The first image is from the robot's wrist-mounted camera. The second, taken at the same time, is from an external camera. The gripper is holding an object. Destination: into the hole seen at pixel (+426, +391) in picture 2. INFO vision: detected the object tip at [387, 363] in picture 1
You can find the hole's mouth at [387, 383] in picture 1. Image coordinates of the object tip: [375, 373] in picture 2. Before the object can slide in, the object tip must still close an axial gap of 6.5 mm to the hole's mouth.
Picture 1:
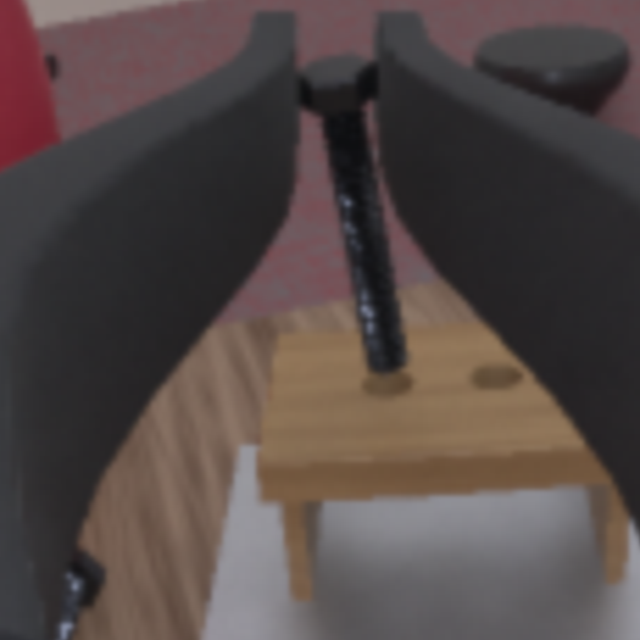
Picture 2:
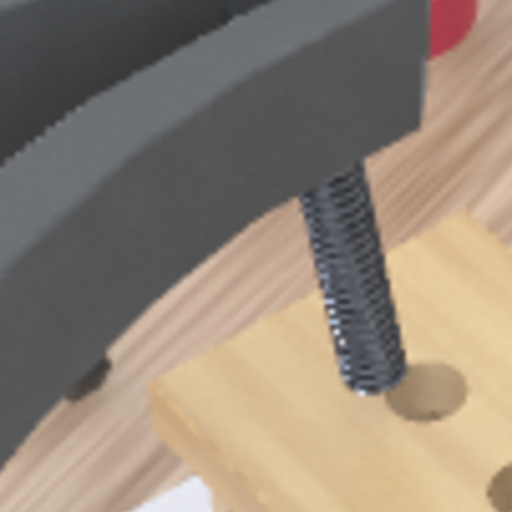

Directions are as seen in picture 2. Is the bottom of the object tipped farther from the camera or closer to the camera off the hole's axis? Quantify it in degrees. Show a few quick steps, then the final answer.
Bottom at [375, 373]
20 mm back along its center line: [336, 203]
If it were straight, that would be at [359, 207]
The difference has a component of 7.4 px farther from the camera
At about 8.36 px/mm, that's 7.4 / 8.36 = 0.9 mm
Its rear end leans asin(0.9 / 20) = 3° that way, so its bottom points closer to the camera
Answer: closer, 3°

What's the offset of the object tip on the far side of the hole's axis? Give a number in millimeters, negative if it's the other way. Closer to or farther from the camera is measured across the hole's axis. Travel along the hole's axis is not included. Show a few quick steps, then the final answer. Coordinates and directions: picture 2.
Picture 2: bottom at [375, 373], hole at [426, 391]
Picture 1: bottom at [387, 363], hole at [387, 383]
Let g be the gap along the axis, d the offset away from picture 2's camera, and s the offset to the right in picture 2
s ≈ -4.3 mm
In picture 2 it looks 2.0 mm out along the axis: 0.68 g + 0.73 d + 0.01 s = 2.0
In picture 1 it looks 0.3 mm across the axis (right is positive): -0.82 d + 0.57 s = 0.3
Solving: g = 6.6 mm, d = -3.4 mm
Answer: -3.4

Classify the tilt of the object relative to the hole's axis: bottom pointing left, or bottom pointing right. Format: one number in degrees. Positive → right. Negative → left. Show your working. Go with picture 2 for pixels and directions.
Bottom at [375, 373]
20 mm back along its center line: [336, 203]
If it were straight, that would be at [359, 207]
The difference has a component of 22.7 px left
At about 12.22 px/mm, that's 22.7 / 12.22 = 1.9 mm
Its rear end leans asin(1.9 / 20) = 5° that way, so its bottom points right
Answer: 5
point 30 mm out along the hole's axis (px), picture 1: [372, 187]
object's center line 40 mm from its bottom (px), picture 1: [337, 90]
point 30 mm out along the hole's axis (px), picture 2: [406, 145]
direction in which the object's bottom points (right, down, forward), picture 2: [0.07, 0.75, 0.66]
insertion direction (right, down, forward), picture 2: [-0.03, 0.73, 0.68]
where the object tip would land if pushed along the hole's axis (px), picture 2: [380, 423]
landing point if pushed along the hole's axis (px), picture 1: [390, 403]

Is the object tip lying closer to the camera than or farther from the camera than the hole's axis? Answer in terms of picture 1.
closer

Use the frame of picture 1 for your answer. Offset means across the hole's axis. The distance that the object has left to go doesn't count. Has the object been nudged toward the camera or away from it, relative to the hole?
Toward it
